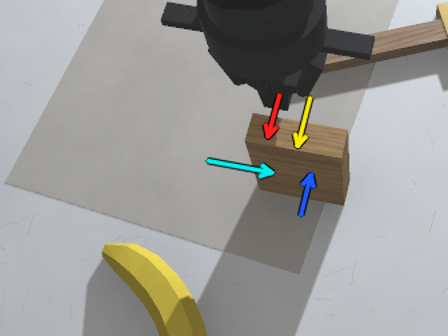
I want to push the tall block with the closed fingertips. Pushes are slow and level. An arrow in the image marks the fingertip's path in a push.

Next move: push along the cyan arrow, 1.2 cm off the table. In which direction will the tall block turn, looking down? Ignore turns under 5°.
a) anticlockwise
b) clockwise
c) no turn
c
